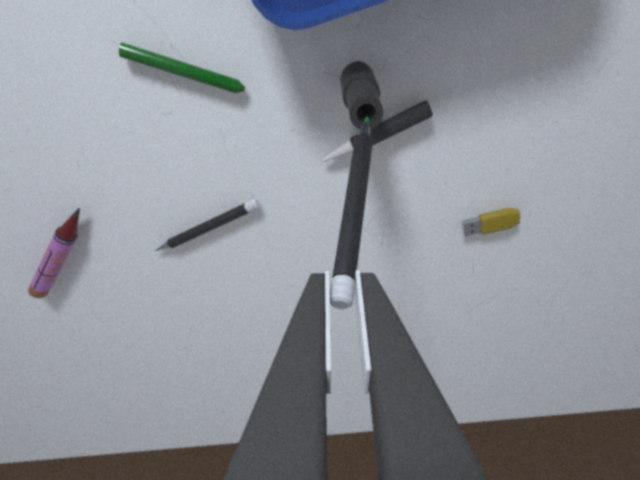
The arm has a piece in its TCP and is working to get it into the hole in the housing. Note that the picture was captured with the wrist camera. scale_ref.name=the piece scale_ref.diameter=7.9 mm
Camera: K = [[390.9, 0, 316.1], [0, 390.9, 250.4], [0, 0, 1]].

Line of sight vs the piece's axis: 37°
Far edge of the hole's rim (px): (368,123)
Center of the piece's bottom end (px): (367,117)
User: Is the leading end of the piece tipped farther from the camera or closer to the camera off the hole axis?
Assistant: Closer
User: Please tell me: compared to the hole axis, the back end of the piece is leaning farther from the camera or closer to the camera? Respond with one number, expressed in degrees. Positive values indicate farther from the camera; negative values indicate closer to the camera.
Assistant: 15
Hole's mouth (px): (366,113)
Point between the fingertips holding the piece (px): (342,282)
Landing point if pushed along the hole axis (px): (366,113)
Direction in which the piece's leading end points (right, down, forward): [0.16, -0.82, 0.55]
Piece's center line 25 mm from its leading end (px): (361,156)
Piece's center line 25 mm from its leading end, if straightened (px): (372,139)
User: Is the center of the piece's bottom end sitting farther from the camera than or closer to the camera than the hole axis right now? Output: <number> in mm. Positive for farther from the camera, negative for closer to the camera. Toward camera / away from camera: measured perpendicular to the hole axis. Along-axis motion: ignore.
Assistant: 0
